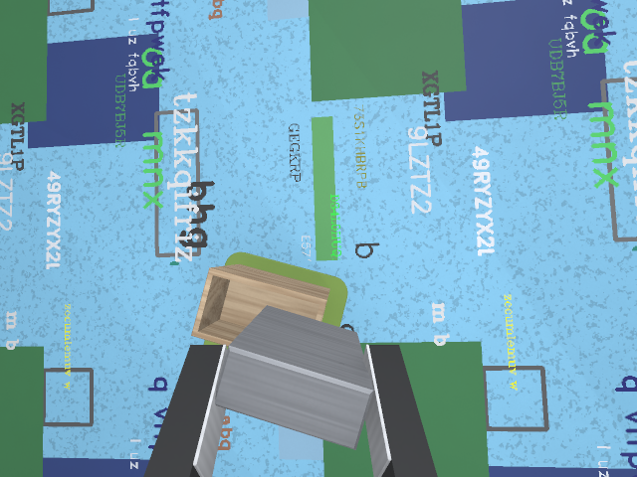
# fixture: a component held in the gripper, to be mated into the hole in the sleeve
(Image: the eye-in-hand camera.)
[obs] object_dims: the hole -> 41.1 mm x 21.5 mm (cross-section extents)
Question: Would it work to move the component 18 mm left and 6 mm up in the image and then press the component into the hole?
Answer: Not yet. Tilt the component's back end 3 degrees up in the image, pivoting on its leading end. Then make that move, and guide it straight in.
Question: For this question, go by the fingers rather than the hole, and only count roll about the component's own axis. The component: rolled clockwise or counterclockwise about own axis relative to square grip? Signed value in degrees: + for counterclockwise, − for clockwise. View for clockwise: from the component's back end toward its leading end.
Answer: -15
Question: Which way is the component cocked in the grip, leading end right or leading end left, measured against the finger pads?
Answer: Right
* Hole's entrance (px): (257, 318)
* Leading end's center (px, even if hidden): (306, 336)
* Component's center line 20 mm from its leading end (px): (300, 359)
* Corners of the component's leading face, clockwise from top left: (268, 307), (354, 333), (344, 365), (259, 339)
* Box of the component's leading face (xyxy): [259, 307, 354, 365]
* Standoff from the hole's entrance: 1 mm
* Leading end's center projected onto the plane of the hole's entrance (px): (306, 335)
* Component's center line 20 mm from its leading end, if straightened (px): (298, 356)
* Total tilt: 3 degrees
